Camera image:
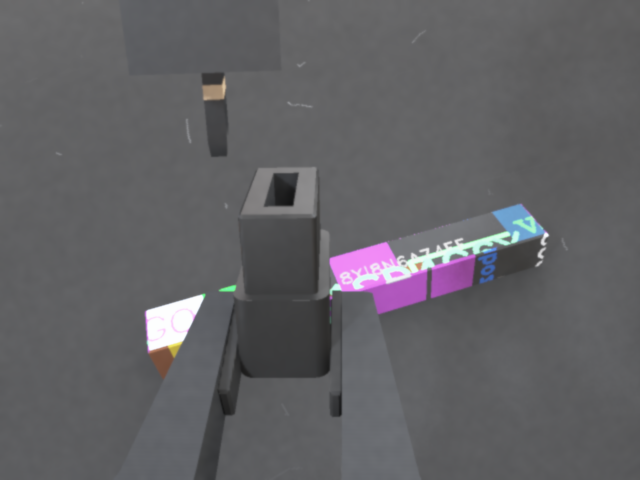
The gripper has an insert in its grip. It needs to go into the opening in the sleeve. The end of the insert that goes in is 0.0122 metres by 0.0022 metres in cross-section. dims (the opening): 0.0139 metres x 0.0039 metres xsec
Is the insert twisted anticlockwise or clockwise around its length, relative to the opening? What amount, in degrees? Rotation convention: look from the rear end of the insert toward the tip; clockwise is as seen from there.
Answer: 9.0° anticlockwise
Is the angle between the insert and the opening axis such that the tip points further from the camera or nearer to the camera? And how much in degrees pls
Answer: 3.6° nearer
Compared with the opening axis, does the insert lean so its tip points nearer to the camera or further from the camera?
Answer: nearer
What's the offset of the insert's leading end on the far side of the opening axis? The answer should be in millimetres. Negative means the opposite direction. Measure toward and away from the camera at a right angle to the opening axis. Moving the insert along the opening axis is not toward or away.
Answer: -4
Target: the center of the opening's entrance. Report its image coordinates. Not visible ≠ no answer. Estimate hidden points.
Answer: (282, 188)
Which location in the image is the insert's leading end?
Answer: (220, 147)
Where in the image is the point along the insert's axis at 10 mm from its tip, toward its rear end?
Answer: (213, 65)
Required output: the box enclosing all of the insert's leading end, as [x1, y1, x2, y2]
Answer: [211, 139, 228, 157]
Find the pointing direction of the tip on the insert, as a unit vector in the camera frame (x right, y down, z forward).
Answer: [0.02, 0.93, 0.36]
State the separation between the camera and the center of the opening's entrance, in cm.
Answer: 7.9 cm
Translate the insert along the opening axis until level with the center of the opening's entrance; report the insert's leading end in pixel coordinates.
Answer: (225, 202)
